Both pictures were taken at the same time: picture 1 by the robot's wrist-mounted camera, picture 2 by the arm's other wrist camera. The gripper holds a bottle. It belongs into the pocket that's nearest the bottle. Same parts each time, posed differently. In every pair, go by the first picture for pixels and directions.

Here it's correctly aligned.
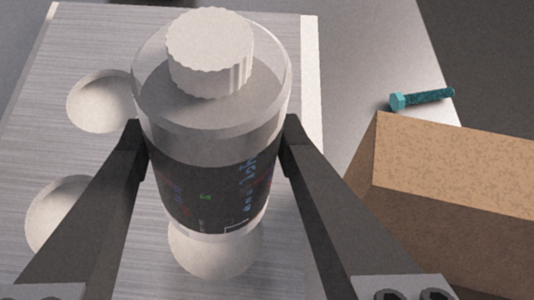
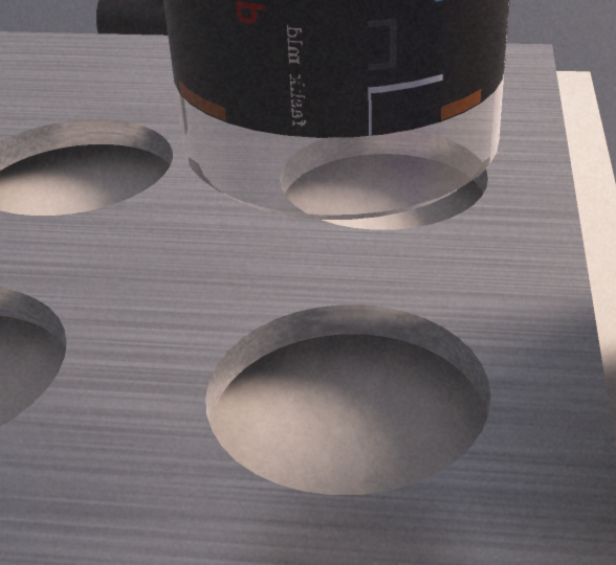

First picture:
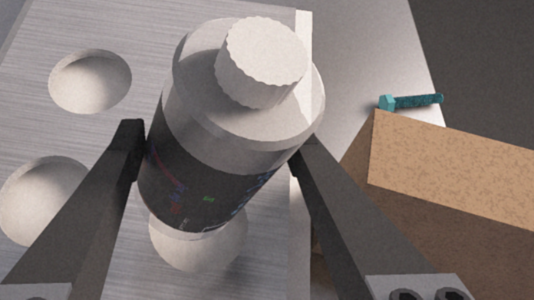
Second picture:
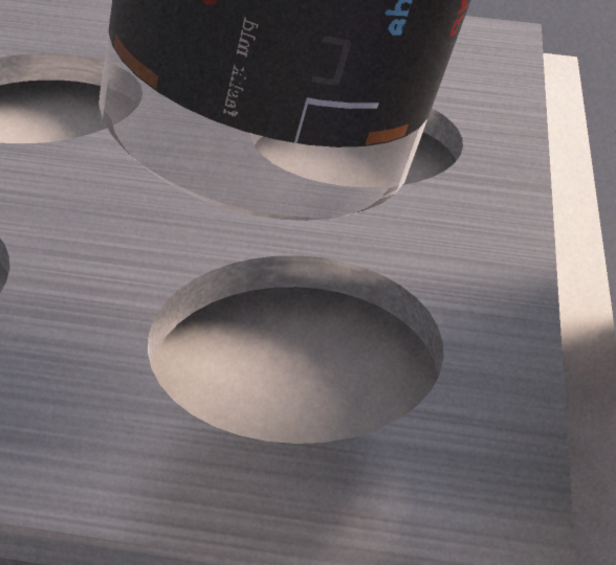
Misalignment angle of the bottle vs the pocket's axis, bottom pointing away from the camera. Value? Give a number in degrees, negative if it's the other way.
+1
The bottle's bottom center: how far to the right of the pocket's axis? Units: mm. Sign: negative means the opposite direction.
-7.7
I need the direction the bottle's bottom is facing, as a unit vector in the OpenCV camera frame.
[-0.25, 0.53, 0.81]

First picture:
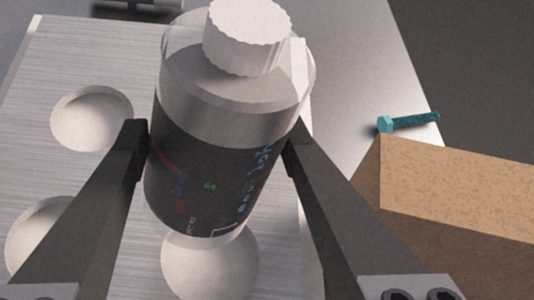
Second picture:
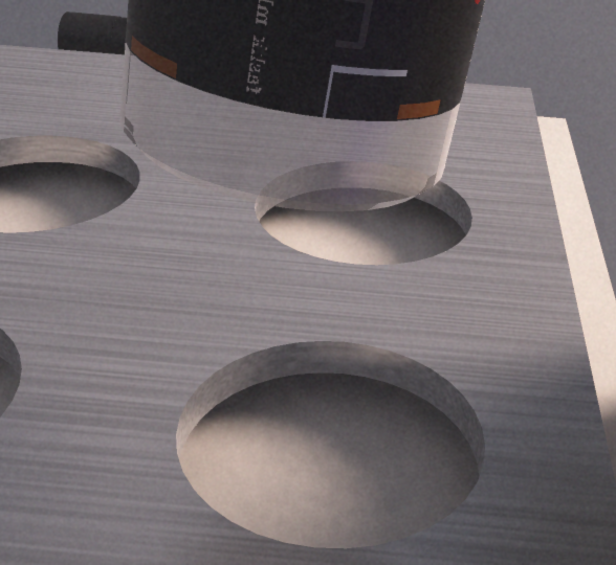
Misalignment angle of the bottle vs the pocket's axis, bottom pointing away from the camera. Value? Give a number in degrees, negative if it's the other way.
-5
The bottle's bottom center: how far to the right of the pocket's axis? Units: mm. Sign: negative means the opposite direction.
-10.2
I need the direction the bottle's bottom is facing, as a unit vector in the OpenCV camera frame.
[-0.16, 0.66, 0.73]

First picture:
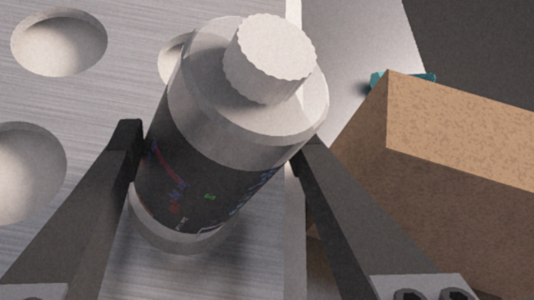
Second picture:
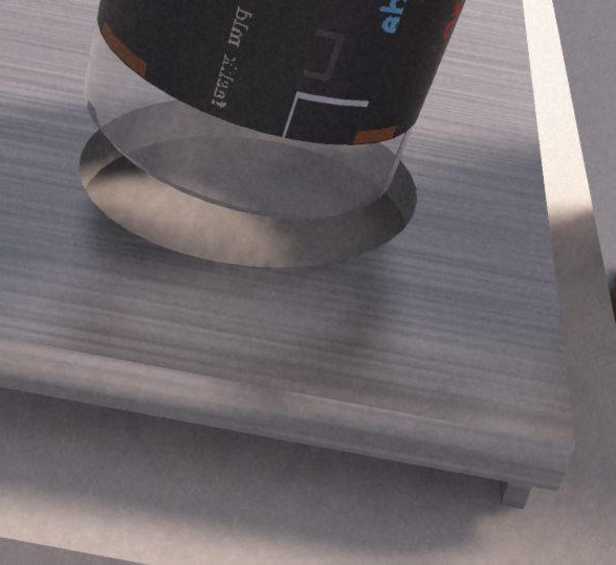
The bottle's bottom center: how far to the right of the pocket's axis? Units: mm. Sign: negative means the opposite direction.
-2.5
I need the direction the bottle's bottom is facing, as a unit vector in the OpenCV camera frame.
[-0.30, 0.54, 0.78]

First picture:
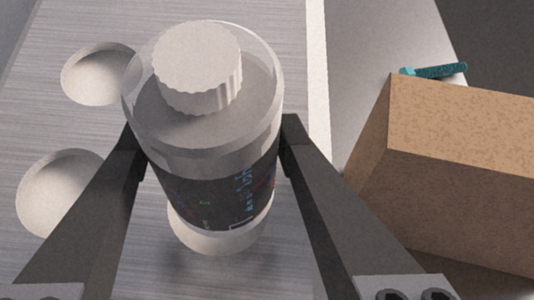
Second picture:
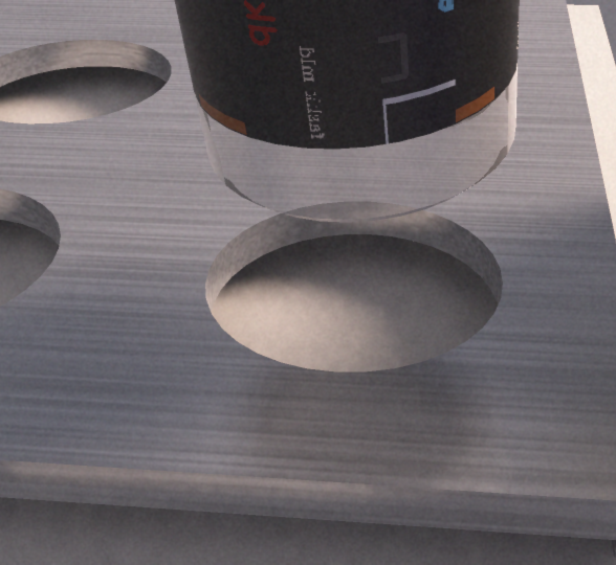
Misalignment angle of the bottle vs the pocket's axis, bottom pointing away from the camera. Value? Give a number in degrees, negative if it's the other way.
+5
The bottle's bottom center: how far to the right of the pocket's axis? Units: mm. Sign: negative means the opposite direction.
+1.7
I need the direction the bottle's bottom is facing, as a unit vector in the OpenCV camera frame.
[0.10, 0.50, 0.86]

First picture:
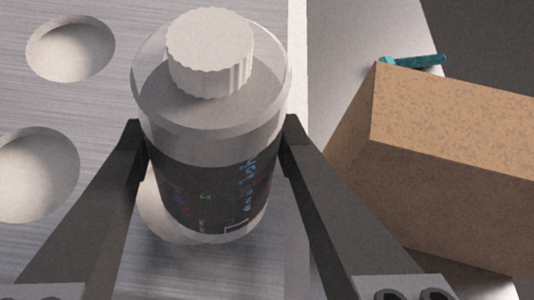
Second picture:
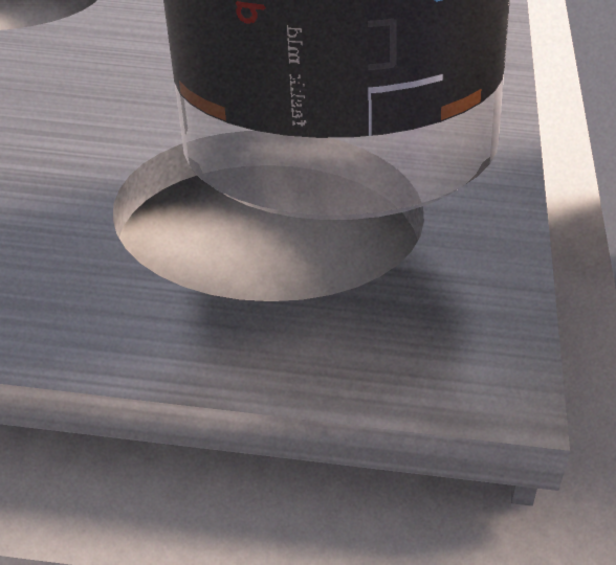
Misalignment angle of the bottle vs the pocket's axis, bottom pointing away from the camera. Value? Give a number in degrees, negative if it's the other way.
-2
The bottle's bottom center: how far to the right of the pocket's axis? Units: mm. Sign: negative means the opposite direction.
+11.8
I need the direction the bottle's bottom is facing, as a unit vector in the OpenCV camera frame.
[0.04, 0.57, 0.82]
